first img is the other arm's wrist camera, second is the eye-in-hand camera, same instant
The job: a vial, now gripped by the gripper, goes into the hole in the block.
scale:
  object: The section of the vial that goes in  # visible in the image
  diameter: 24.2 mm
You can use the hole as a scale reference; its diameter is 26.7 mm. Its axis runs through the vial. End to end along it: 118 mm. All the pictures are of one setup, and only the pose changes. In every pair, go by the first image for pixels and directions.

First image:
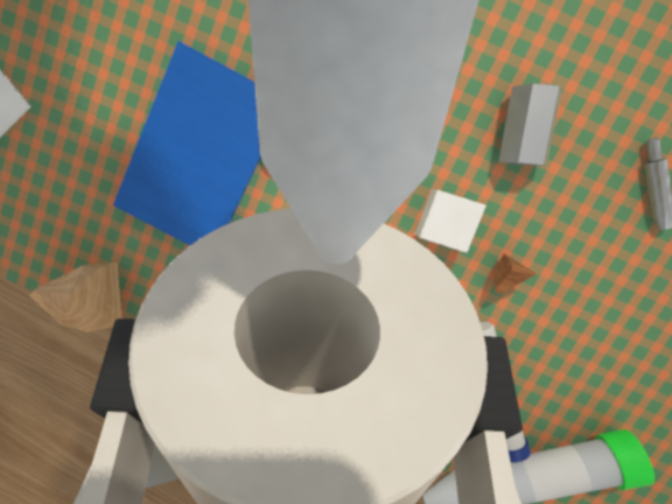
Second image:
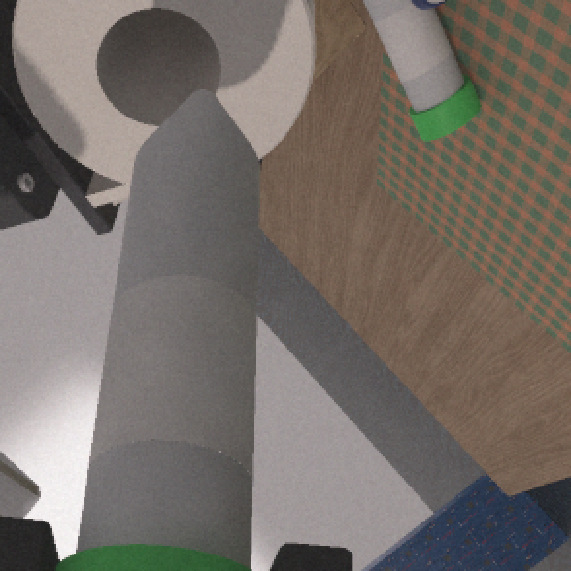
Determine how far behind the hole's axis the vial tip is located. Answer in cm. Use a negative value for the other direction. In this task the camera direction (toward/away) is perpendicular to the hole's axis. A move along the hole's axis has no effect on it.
+0.91

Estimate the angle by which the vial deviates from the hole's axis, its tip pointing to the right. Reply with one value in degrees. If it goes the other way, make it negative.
0.0
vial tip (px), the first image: (336, 251)
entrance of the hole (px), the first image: (307, 325)
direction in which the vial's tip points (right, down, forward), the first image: [-0.02, 0.64, 0.77]

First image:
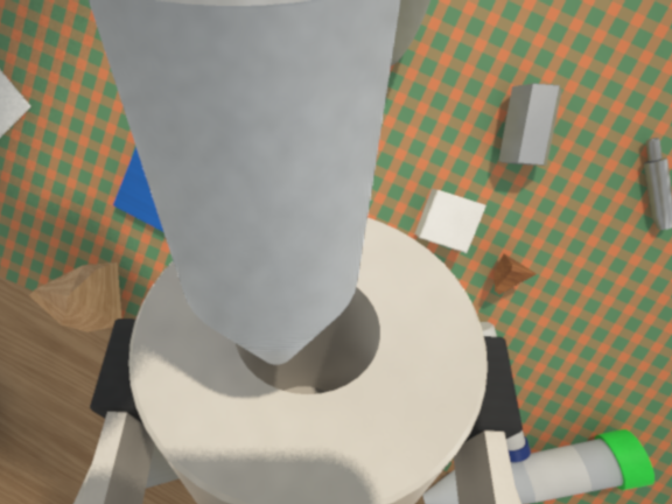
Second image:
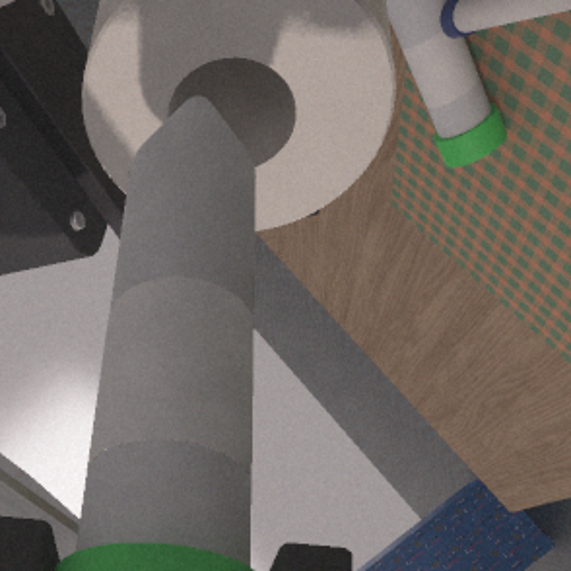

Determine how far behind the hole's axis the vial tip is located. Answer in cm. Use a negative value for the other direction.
-0.48

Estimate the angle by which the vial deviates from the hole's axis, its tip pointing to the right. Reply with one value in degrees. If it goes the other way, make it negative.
+0.3
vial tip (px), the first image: (277, 349)
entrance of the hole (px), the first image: (307, 325)
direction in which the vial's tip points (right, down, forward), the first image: [-0.01, 0.65, 0.76]

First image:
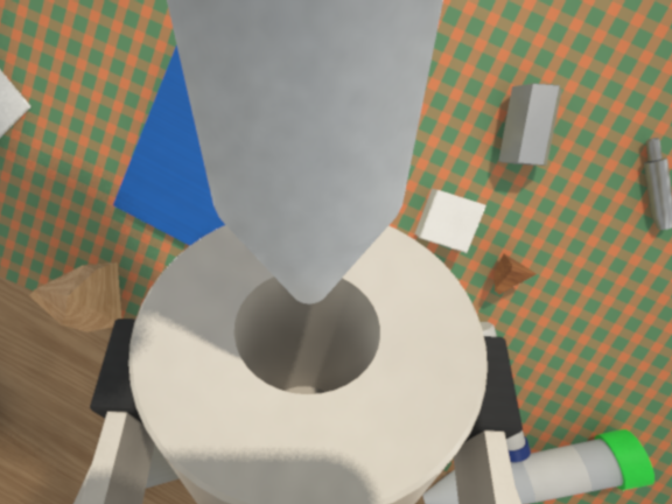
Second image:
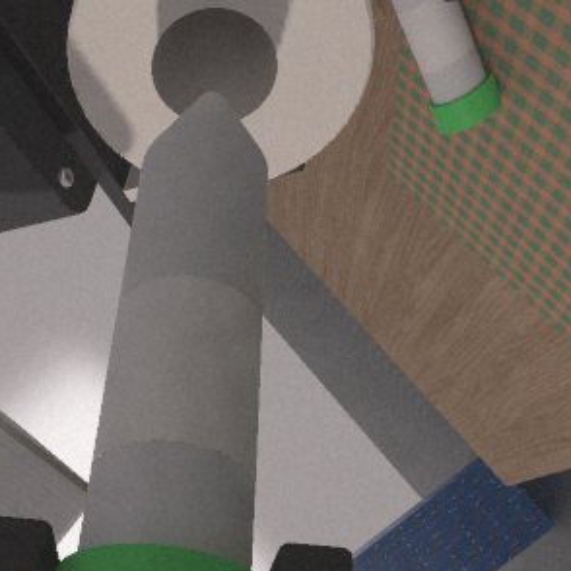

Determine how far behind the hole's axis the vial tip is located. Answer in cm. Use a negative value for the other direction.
0.00

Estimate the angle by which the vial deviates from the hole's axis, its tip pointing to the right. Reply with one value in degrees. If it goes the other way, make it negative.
+1.7
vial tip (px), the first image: (309, 288)
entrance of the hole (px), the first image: (307, 325)
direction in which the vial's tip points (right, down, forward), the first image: [0.01, 0.64, 0.77]

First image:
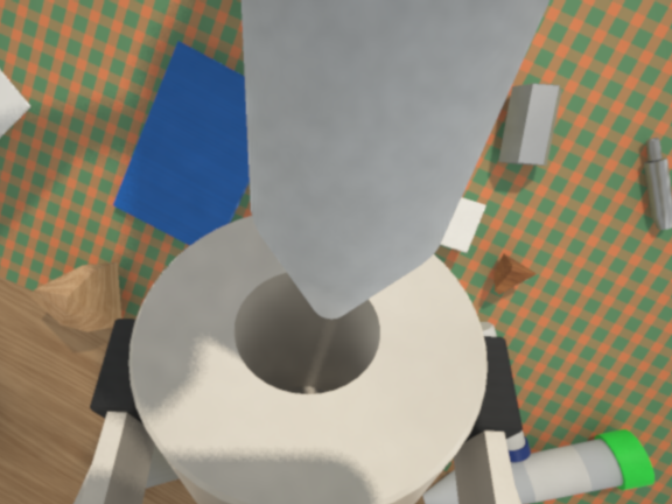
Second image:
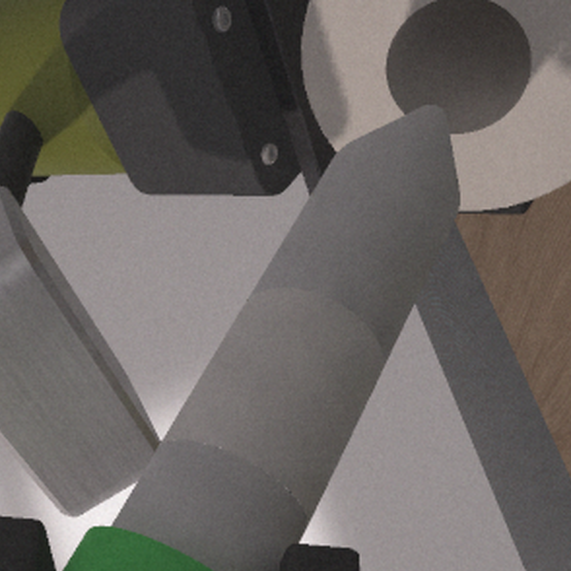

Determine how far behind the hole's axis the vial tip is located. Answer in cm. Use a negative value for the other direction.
-0.20

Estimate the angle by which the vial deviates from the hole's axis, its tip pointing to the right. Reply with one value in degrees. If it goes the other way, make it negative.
-2.9
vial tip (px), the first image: (330, 303)
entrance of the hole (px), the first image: (307, 325)
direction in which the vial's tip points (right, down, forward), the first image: [-0.07, 0.62, 0.78]

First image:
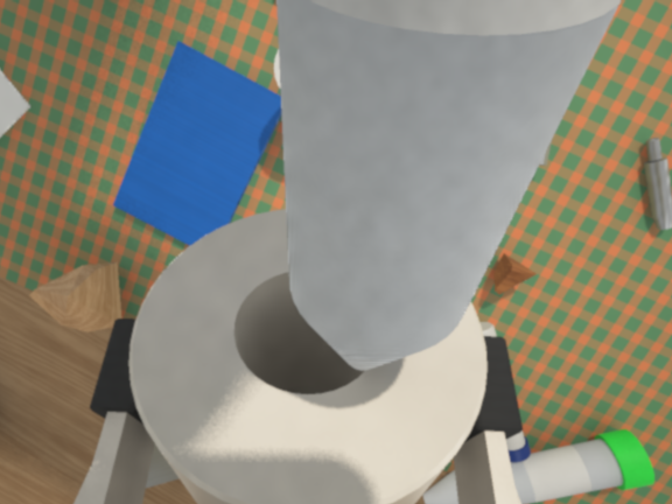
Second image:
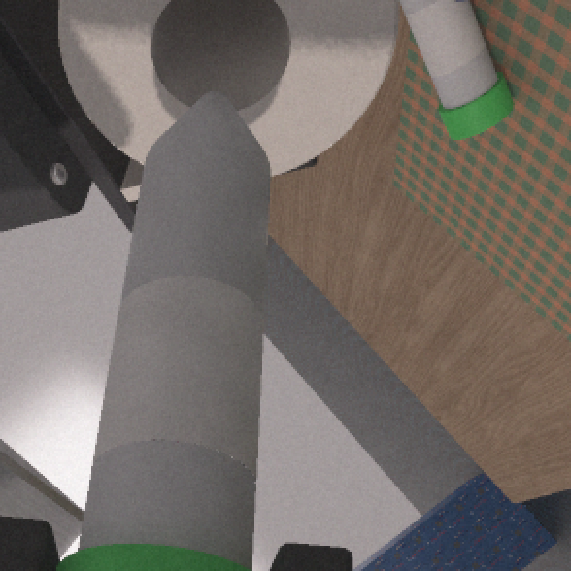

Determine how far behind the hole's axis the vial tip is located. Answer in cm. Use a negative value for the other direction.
-0.46

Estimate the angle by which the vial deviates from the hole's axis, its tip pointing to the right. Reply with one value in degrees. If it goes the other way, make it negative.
+0.6
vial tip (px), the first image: (361, 354)
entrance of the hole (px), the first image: (307, 325)
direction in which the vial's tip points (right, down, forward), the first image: [0.00, 0.63, 0.78]
